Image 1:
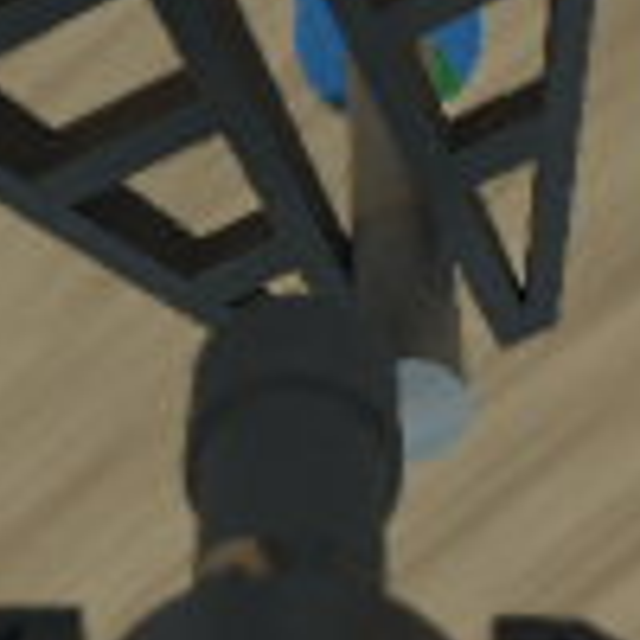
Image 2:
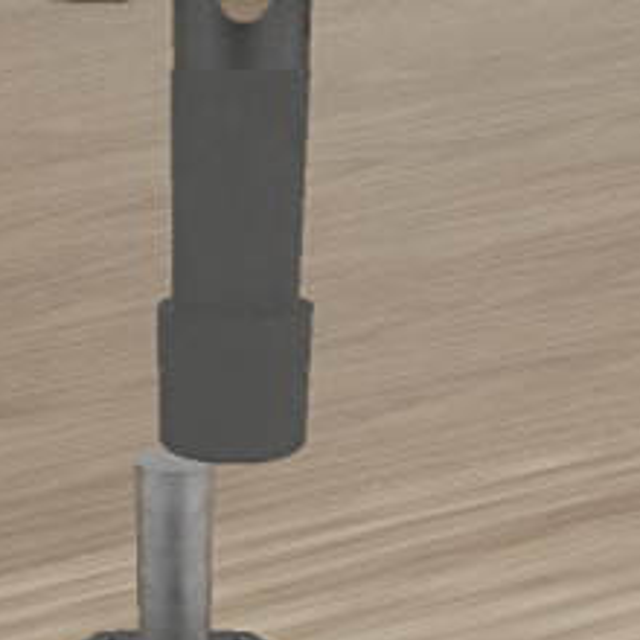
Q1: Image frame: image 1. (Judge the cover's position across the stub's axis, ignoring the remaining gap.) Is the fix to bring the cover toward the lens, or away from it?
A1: Away from the lens, 3.1 mm.
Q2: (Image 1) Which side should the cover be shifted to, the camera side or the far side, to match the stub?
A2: The far side, 3.1 mm.
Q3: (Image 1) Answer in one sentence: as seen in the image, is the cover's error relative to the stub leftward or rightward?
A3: Its error is leftward.
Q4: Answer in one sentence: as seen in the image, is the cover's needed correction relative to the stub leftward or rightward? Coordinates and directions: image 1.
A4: Its needed correction is rightward.
